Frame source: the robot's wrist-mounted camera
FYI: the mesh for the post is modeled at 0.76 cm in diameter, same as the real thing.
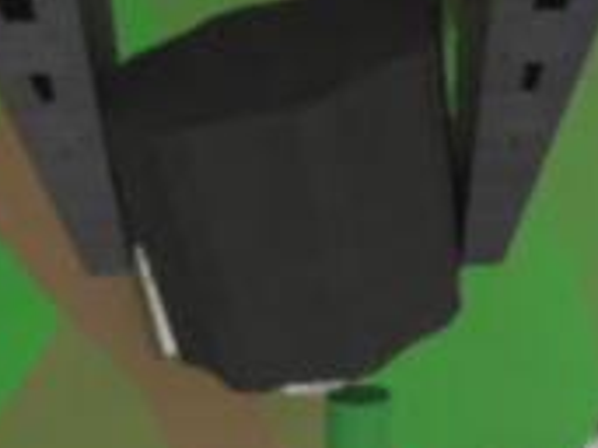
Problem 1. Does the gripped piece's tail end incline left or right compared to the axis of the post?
Left
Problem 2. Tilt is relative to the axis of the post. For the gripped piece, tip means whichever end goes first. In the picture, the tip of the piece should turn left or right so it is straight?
left
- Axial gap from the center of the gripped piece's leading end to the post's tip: 8.5 mm
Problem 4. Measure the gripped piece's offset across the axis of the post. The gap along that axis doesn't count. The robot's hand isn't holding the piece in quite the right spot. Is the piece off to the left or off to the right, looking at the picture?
It's off to the left.
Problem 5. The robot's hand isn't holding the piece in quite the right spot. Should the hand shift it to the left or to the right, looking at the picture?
It should shift it to the right.
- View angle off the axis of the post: 73°
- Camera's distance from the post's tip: 11.6 cm
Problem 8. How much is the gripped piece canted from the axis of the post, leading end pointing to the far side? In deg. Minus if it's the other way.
+14
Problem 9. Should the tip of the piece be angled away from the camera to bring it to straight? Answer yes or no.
no
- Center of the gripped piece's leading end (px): (319, 309)
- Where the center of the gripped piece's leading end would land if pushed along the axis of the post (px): (321, 390)
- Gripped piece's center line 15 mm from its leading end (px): (287, 157)
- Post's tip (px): (358, 394)
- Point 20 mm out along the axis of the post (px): (357, 186)
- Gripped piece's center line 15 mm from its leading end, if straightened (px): (315, 144)
